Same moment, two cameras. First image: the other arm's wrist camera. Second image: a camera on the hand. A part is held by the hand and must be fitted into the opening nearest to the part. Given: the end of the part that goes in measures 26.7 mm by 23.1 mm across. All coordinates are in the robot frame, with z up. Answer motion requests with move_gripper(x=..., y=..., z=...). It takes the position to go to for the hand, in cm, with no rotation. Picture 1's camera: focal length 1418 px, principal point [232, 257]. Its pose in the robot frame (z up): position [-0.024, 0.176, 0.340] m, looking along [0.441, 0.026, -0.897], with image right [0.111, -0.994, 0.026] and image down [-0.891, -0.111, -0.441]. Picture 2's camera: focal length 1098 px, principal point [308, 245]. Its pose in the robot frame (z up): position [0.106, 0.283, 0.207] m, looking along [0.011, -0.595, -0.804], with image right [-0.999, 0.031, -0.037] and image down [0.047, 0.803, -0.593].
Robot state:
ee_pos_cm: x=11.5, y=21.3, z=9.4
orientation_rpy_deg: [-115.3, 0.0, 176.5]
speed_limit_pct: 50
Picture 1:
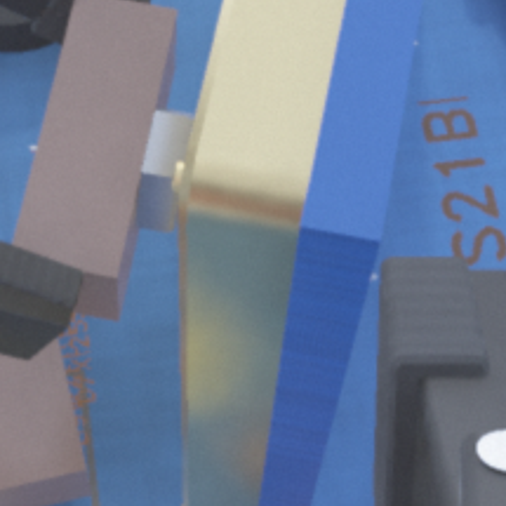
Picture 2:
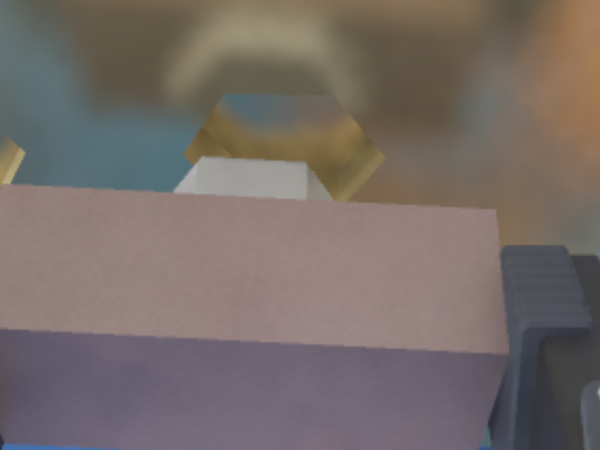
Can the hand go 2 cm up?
move_gripper(x=11.5, y=21.3, z=11.4)
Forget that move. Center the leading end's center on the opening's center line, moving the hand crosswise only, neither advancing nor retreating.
move_gripper(x=11.2, y=21.3, z=9.5)
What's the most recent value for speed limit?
50%
